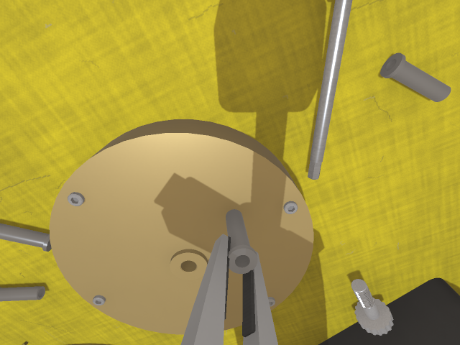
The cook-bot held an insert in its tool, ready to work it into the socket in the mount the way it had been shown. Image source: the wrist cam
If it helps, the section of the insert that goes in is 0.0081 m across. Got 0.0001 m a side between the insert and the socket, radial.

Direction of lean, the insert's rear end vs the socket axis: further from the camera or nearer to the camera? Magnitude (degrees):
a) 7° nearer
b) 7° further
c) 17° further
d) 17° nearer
a

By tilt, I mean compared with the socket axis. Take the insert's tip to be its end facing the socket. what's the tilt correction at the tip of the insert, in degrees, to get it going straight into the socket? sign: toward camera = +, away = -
+7°

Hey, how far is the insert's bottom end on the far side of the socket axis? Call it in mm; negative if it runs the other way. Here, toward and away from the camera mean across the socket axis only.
-33.7

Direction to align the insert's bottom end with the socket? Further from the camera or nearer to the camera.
further

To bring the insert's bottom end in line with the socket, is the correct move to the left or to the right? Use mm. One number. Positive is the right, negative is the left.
-21.9

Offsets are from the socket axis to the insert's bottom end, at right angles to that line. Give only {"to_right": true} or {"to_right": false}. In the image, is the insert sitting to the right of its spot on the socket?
{"to_right": true}
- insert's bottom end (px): (233, 216)
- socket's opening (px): (188, 266)
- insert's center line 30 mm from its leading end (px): (241, 257)
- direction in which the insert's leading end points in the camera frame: [-0.08, -0.32, 0.94]
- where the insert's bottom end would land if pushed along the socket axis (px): (233, 216)
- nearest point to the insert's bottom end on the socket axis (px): (188, 267)
